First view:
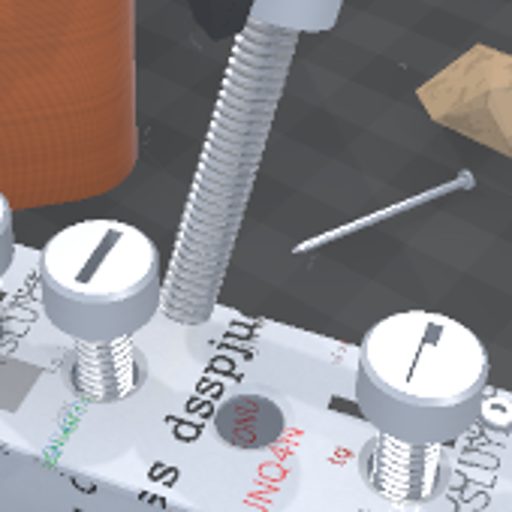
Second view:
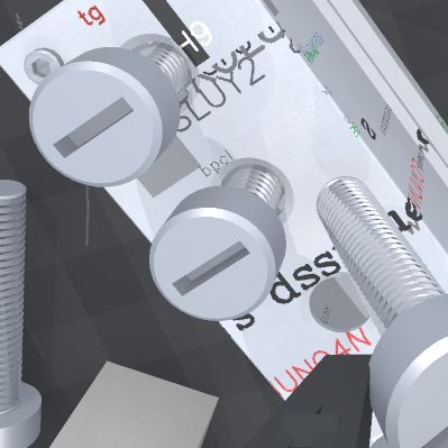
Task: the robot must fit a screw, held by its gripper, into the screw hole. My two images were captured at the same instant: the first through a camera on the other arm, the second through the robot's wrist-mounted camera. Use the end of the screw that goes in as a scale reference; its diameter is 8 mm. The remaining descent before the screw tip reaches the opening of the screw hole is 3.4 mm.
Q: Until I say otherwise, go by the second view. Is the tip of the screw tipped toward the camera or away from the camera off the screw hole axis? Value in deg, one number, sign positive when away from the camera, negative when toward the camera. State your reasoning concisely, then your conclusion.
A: Tip at x=343, y=202
30 mm back along its center line: x=400, y=293
If it were straight, that would be at x=307, y=315
The difference has a component of 36.0 px toward the camera
At about 8.25 px/mm, that's 36.0 / 8.25 = 4.4 mm
Its back end leans asin(4.4 / 30) = 8° that way, so its tip points away from the camera
Answer: 8
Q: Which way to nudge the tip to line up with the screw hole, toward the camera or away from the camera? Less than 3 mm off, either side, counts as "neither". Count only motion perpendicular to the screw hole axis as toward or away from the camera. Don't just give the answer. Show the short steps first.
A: The second view: tip at x=343, y=202, screw hole at x=339, y=307
The first view: tip at x=184, y=310, screw hole at x=249, y=416
Let g be the gap along the axis, d the offset away from the second view's camera, and s the offset to the right in the second view
s ≈ -3.6 mm
In the second view it looks -13.9 mm out along the axis: 0.52 g + 0.86 d + 0.02 s = -13.9
In the first view it looks 14.2 mm out along the axis: 0.64 g - 0.71 d + 0.28 s = 14.2
Solving: g = 3.5 mm, d = -18.2 mm
Answer: Away
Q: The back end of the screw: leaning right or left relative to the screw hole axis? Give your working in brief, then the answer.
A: Tip at x=343, y=202
30 mm back along its center line: x=400, y=293
If it were straight, that would be at x=307, y=315
The difference has a component of 84.1 px right
At about 9.34 px/mm, that's 84.1 / 9.34 = 9.0 mm
Its back end leans asin(9.0 / 30) = 17° that way, so its tip points left
Answer: Right
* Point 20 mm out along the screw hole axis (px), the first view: x=255, y=311
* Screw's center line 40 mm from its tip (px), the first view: x=262, y=51
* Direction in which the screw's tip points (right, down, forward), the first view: [-0.26, 0.86, 0.45]
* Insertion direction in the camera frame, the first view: [-0.02, 0.75, 0.66]
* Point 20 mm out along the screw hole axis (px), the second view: x=318, y=388
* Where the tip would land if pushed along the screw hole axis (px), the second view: x=346, y=192
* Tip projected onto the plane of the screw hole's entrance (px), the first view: x=184, y=326
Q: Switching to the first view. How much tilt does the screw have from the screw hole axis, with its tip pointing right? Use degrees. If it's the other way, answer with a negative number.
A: -14
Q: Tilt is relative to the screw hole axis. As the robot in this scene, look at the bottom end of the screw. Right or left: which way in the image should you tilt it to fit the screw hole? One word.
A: right
